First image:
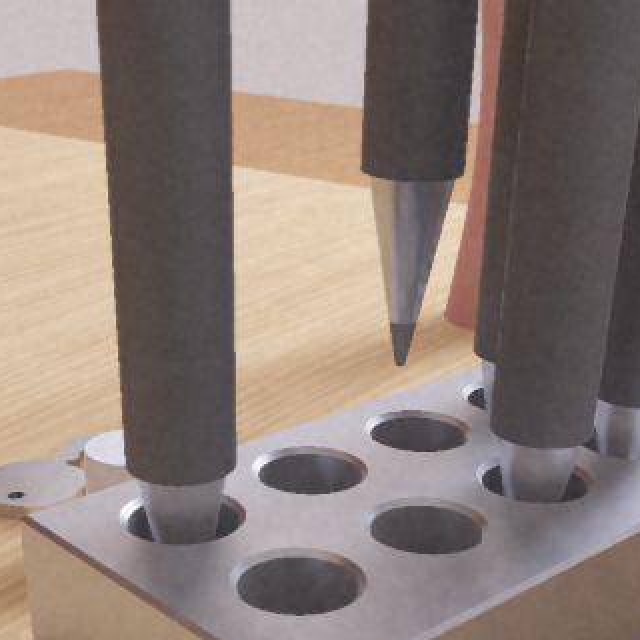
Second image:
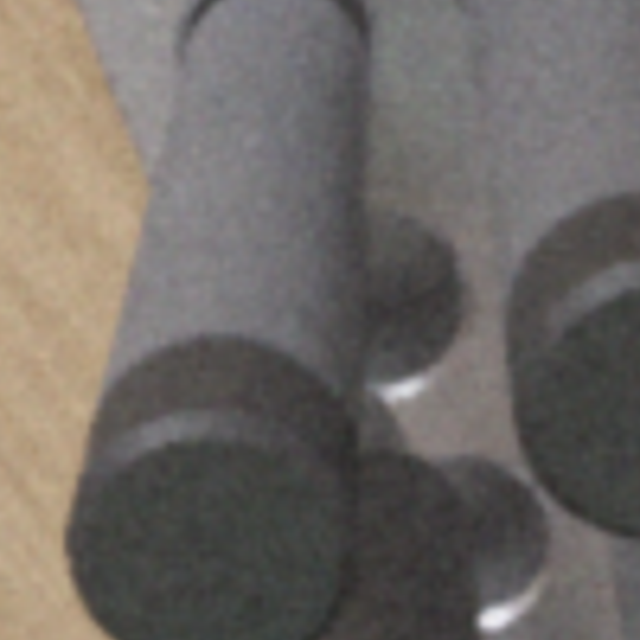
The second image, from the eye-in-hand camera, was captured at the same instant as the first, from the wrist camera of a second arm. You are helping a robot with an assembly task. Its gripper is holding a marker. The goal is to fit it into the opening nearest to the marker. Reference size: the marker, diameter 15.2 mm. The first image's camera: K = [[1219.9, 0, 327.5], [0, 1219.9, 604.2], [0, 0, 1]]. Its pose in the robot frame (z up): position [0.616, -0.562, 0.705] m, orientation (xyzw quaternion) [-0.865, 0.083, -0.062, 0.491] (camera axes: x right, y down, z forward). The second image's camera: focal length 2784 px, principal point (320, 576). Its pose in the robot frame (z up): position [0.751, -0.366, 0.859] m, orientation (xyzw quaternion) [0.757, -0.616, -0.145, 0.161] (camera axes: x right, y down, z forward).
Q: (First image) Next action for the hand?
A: Move the marker 4 mm to the right and 2 mm further from the camera. Then push it straight in.
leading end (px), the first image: (400, 365)
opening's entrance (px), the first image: (418, 430)
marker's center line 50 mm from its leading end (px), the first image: (422, 15)
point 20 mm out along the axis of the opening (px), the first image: (426, 310)
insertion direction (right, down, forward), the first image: [-0.03, 0.86, 0.51]
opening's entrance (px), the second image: (374, 306)
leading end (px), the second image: (372, 397)
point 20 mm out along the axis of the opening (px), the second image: (374, 389)
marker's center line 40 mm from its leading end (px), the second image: (373, 601)
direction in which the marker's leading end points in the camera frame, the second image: [0.01, -0.42, 0.91]
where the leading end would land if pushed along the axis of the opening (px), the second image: (372, 349)
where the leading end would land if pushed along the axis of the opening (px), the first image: (396, 433)
